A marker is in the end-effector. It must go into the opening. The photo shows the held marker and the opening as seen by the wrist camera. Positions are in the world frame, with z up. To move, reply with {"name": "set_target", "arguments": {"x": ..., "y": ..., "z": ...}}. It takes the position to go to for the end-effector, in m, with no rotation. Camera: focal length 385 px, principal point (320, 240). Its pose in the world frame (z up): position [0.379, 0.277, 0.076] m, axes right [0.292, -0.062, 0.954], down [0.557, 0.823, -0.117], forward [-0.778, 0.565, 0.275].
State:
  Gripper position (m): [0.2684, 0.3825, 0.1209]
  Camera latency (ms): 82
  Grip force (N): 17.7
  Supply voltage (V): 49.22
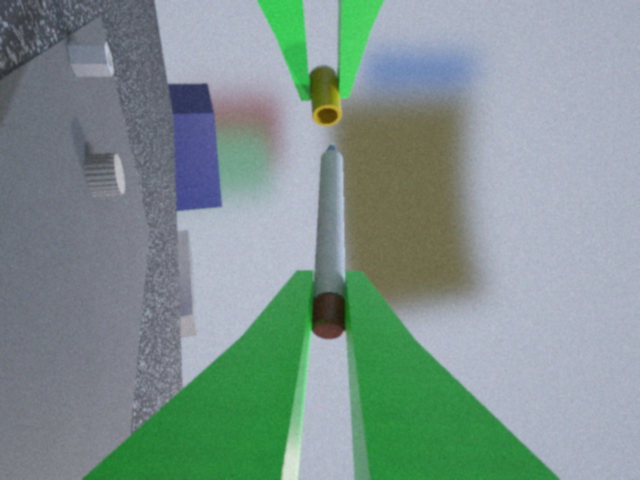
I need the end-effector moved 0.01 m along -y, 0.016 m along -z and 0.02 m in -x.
{"name": "set_target", "arguments": {"x": 0.2484, "y": 0.3725, "z": 0.1049}}
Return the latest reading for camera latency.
82 ms
